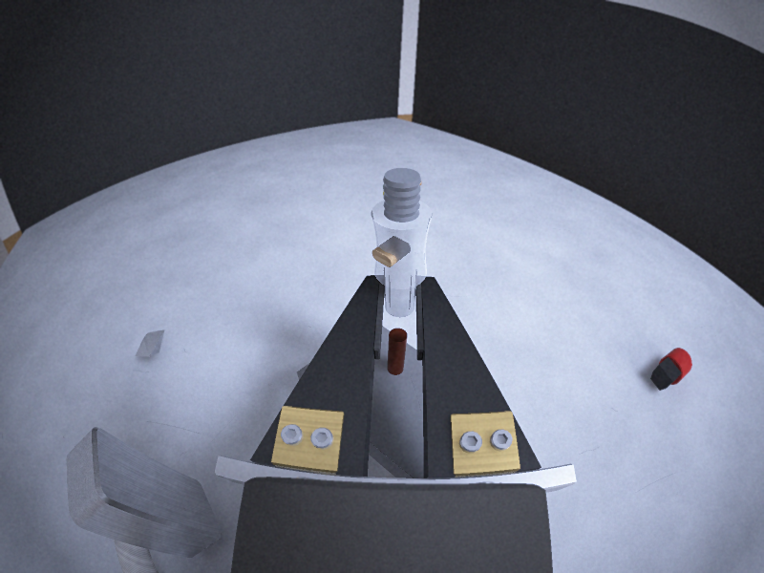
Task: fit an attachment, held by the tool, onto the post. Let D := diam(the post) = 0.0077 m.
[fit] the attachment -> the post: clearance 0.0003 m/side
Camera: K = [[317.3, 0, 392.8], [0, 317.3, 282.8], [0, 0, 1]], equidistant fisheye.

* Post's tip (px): (398, 334)
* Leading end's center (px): (399, 306)
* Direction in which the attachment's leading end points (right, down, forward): [0.00, 0.70, 0.71]
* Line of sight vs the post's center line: 41°
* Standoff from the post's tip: 10.4 mm
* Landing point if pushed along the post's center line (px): (398, 323)
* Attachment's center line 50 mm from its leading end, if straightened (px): (408, 188)

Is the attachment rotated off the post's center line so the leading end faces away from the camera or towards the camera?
Away

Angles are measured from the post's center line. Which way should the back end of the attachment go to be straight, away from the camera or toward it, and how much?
Away from the camera, 6 degrees.

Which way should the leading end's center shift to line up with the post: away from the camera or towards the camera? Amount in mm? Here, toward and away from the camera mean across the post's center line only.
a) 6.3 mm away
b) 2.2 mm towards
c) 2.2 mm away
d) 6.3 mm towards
d

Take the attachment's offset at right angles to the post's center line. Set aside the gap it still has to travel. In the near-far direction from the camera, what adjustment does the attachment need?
Move it nearer the camera.
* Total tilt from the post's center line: 6°
